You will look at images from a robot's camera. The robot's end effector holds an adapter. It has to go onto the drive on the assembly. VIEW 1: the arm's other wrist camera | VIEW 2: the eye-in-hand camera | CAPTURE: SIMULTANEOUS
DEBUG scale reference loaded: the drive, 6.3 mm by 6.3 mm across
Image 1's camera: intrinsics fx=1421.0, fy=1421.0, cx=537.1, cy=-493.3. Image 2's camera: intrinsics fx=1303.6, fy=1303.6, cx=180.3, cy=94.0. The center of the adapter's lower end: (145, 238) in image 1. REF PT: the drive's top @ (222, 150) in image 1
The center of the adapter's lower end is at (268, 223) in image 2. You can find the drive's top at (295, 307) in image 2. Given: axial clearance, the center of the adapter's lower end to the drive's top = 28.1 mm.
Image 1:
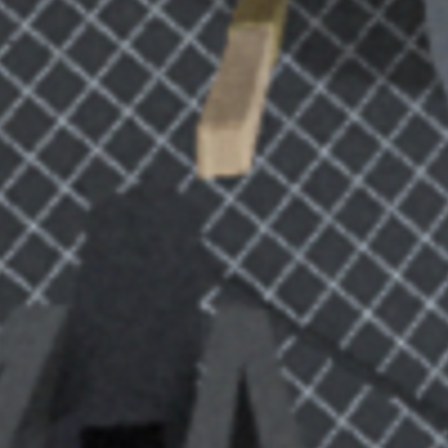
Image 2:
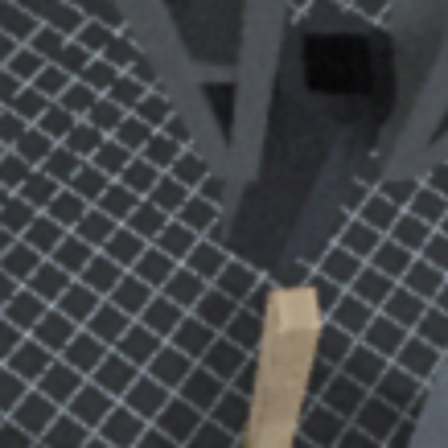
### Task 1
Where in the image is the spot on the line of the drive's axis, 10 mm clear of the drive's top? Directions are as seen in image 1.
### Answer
(215, 175)
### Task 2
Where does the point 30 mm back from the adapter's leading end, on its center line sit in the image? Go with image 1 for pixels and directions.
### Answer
(128, 394)
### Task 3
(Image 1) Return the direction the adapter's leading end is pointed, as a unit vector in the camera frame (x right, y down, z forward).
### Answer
[-0.22, 0.05, 0.97]
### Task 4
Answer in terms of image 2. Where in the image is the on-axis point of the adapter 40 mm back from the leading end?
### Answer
(336, 66)
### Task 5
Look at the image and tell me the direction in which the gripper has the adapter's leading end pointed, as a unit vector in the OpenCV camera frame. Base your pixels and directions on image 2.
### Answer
[-0.10, 0.47, 0.88]
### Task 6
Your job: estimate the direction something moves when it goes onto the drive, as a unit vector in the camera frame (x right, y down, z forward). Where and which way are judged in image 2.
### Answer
[-0.01, 0.54, 0.84]
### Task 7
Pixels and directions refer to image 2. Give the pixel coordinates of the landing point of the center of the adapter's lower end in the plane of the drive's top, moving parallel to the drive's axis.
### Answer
(255, 314)
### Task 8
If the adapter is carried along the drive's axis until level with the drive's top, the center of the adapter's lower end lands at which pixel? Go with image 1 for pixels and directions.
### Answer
(175, 158)
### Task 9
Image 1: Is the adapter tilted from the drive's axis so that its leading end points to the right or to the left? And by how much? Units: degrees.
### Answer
left, 6 deg
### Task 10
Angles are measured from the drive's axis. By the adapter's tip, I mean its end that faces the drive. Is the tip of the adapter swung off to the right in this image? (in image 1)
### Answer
No.
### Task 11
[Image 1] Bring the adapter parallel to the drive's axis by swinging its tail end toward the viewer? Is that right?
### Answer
yes
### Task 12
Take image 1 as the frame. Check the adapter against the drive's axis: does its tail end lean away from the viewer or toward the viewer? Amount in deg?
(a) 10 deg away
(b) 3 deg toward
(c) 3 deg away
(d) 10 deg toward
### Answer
c
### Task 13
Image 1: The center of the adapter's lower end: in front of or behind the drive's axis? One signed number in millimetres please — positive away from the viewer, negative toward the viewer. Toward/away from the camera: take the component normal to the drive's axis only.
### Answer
2.5
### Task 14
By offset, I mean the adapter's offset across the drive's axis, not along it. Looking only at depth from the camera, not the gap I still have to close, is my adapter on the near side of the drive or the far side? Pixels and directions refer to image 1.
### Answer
It's on the far side.
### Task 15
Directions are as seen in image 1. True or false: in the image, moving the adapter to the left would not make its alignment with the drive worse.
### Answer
False
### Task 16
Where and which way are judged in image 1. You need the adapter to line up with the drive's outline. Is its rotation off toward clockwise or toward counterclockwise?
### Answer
It's off toward clockwise.
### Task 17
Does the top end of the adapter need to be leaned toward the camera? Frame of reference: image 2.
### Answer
No
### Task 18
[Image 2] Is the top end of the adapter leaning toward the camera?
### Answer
Yes
